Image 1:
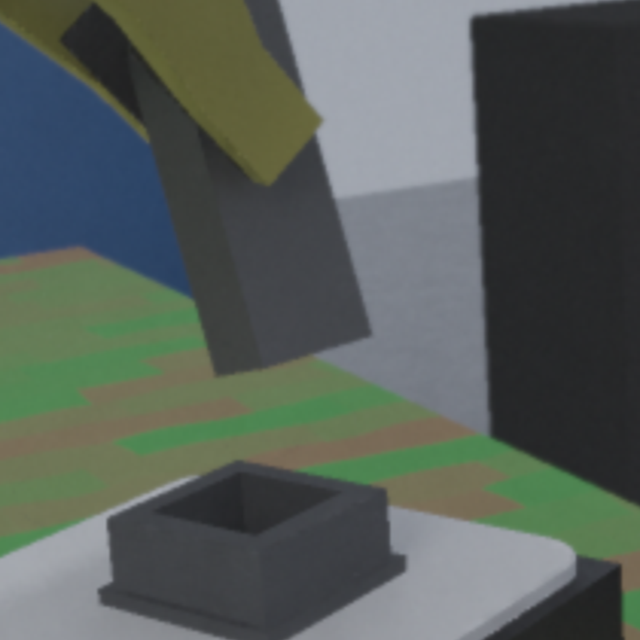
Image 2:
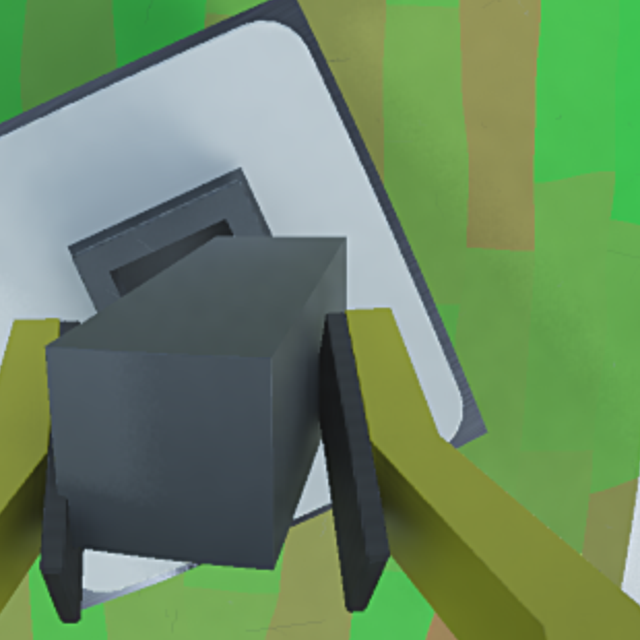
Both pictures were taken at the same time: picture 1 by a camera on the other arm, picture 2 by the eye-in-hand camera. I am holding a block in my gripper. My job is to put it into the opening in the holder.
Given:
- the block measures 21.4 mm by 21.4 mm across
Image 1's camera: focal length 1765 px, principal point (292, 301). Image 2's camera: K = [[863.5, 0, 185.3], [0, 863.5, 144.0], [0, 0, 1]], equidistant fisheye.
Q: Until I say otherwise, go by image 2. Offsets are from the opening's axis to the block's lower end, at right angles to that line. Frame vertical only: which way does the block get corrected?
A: Toward the bottom
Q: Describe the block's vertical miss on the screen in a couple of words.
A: Too far up
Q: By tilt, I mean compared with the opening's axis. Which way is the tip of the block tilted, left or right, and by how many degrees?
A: Right, 16 degrees
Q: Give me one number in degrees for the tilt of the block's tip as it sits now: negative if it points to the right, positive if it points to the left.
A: -16°
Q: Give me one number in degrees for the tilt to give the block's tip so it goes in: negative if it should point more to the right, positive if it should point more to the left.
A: +16°
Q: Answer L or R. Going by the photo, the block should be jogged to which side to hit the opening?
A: L
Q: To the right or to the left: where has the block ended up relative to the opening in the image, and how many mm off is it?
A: To the right, 14.1 mm
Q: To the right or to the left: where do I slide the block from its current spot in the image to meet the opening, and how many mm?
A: To the left, 14.1 mm
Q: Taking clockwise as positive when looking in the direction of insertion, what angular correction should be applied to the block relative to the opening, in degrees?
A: -23°
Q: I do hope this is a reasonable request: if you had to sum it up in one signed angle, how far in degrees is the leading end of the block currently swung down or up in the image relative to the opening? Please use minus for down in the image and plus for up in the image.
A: +5°
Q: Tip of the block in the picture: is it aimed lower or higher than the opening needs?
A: higher
